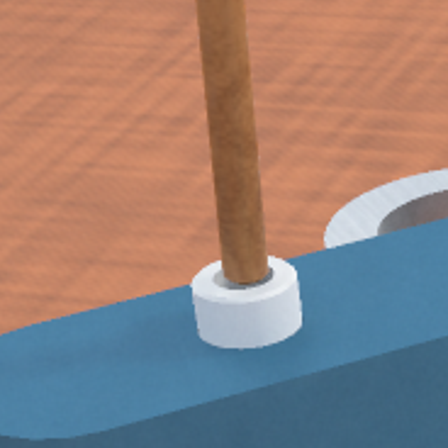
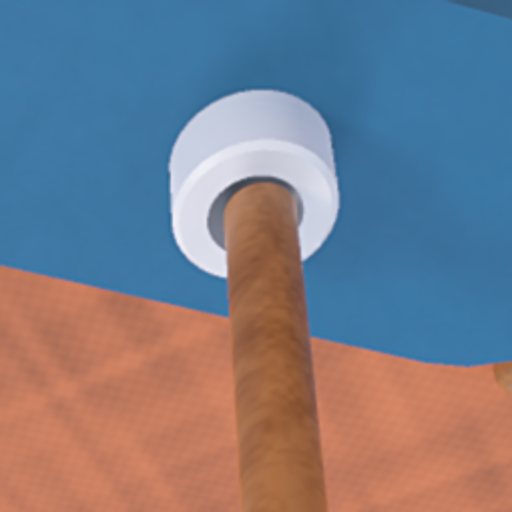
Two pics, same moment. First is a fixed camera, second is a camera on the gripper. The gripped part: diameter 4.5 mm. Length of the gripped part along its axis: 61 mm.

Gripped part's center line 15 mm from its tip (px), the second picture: (272, 372)
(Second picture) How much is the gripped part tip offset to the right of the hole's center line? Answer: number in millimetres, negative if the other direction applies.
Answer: 0.3
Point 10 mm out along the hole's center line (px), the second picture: (265, 326)
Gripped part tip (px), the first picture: (246, 276)
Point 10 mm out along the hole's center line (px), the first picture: (230, 181)
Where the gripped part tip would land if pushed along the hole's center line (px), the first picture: (246, 278)
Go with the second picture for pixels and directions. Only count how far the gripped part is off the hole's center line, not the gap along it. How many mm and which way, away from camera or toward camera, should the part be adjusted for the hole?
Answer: 0.6 mm away from the camera.
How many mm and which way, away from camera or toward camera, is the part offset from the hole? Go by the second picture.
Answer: 0.6 mm toward the camera.
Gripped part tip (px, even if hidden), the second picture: (259, 209)
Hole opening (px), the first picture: (243, 276)
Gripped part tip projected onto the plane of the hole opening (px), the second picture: (259, 207)
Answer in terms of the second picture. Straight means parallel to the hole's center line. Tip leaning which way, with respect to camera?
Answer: Away from the camera.
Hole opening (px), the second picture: (255, 217)
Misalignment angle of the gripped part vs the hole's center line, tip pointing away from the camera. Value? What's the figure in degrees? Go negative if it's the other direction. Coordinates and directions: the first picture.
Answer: 1.2
